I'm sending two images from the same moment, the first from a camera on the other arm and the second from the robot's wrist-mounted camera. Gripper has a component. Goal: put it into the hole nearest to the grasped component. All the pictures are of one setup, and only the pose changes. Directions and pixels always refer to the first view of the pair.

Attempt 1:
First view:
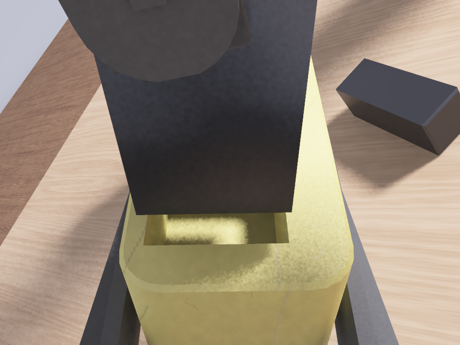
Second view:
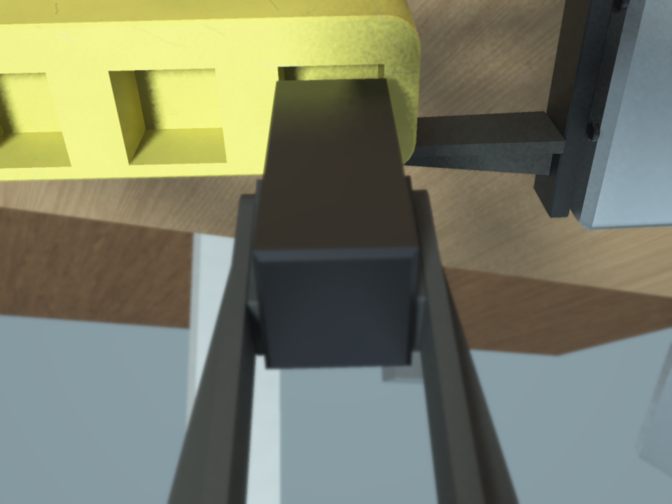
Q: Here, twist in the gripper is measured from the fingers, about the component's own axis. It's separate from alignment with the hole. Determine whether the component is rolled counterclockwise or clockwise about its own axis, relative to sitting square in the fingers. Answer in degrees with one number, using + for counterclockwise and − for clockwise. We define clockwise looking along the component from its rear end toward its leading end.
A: 0
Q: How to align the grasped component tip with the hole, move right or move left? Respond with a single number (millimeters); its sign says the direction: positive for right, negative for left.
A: 0.0
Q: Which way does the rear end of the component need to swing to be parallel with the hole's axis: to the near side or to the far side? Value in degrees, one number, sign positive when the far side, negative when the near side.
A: 0
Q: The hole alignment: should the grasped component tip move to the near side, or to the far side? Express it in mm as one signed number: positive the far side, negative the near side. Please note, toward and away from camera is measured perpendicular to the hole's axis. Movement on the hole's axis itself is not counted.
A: 0.0
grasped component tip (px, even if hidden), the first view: (215, 163)
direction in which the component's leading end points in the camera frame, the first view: [0.02, 0.69, 0.73]

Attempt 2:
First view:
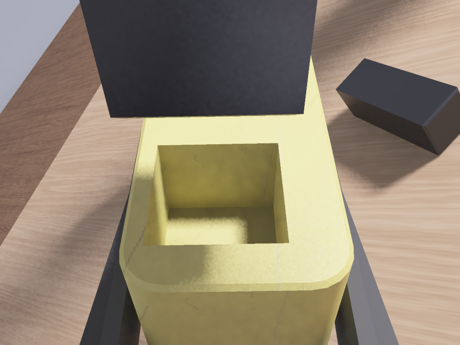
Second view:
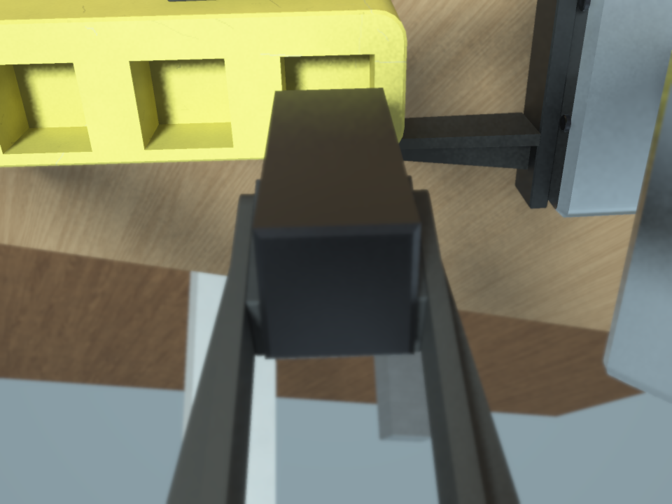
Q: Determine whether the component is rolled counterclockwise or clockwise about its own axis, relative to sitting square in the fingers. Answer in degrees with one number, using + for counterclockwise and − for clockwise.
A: 0
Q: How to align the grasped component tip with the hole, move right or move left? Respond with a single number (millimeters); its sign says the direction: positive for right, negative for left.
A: 0.0
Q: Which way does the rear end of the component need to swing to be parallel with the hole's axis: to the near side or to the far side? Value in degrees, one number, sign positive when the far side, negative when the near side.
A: 0
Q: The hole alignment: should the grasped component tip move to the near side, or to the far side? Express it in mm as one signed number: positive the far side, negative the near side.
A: 0.0
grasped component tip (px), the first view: (209, 67)
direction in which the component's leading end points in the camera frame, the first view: [0.02, 0.69, 0.73]

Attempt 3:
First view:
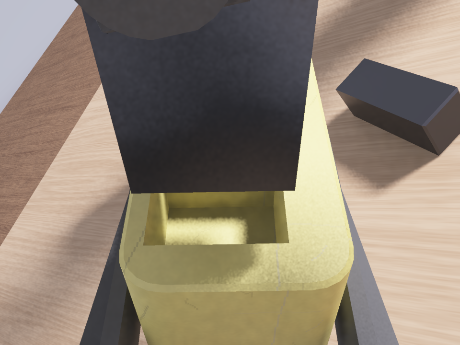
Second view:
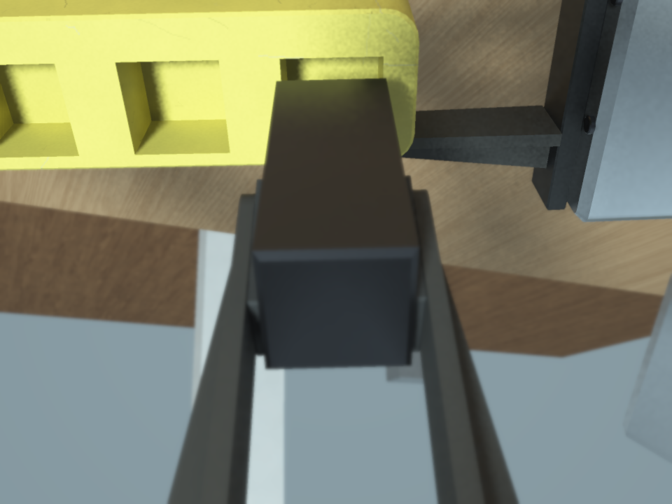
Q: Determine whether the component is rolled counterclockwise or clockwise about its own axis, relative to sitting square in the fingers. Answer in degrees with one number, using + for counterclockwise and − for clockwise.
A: 0
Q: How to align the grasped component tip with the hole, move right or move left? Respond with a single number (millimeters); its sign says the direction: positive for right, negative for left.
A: -0.1
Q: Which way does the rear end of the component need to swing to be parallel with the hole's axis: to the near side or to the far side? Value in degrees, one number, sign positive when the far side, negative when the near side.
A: 1
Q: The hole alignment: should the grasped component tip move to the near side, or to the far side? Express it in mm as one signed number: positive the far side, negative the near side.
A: -0.1
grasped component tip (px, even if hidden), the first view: (214, 141)
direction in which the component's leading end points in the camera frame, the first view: [0.02, 0.68, 0.73]

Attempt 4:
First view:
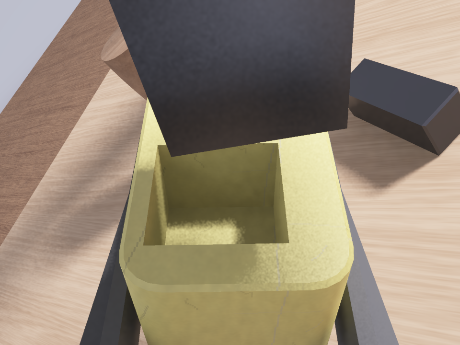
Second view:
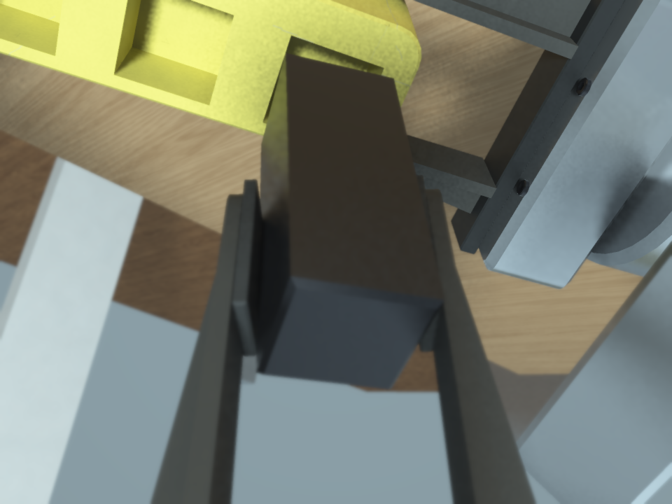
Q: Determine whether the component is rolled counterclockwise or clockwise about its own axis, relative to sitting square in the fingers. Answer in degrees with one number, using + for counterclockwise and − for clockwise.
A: -18
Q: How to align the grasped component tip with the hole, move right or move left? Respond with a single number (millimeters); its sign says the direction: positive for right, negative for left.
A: -5.8
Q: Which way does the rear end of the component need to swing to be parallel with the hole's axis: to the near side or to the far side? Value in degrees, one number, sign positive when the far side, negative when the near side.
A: 6
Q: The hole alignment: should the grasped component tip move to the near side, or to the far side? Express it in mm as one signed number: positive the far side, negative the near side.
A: -1.2
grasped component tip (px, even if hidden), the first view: (249, 89)
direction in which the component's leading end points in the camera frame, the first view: [0.15, 0.60, 0.78]

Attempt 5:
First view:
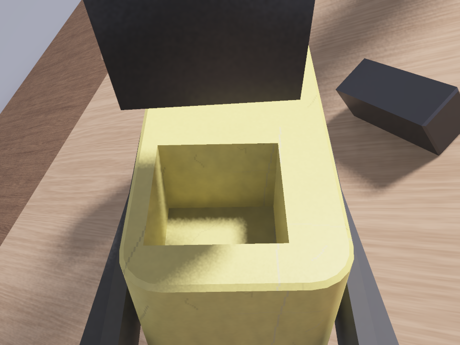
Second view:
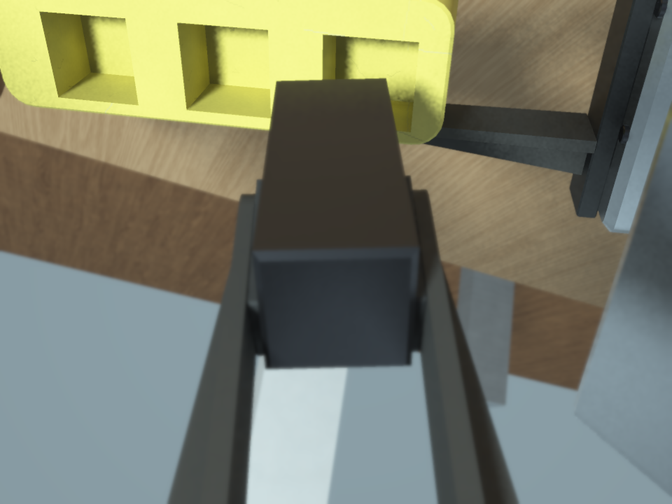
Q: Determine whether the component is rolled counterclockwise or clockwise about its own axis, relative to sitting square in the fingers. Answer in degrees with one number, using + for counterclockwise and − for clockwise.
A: 0
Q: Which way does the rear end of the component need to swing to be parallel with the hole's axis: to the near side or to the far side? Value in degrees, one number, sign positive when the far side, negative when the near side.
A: 11
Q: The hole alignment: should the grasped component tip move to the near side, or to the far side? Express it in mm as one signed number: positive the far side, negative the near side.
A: -4.4
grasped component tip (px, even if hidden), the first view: (208, 48)
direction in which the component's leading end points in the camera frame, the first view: [0.03, 0.53, 0.85]

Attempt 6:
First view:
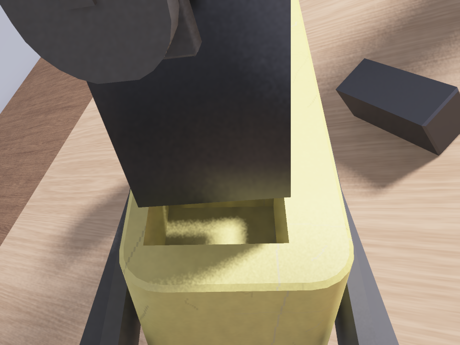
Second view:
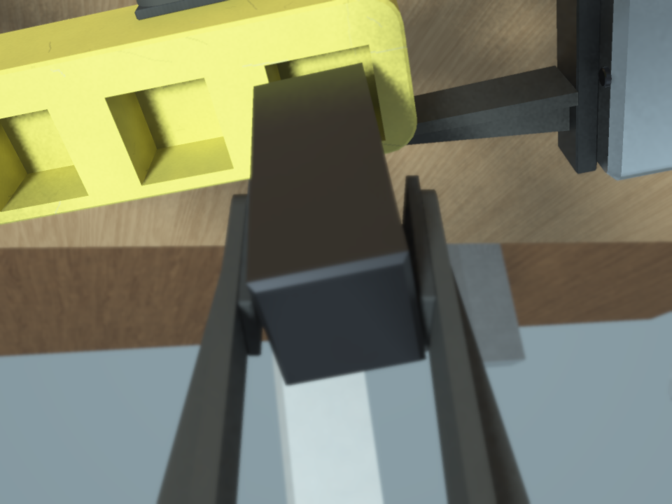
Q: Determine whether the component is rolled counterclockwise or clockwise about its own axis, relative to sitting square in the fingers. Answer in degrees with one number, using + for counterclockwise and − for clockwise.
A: 10
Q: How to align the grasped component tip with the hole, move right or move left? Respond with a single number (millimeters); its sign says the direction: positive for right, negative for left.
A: -0.1
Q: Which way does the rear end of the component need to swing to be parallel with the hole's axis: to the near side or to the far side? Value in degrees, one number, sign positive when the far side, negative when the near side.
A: 2
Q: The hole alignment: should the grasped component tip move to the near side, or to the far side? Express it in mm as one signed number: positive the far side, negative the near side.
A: -1.9
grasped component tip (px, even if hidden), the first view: (215, 151)
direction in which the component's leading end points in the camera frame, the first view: [0.10, 0.65, 0.75]
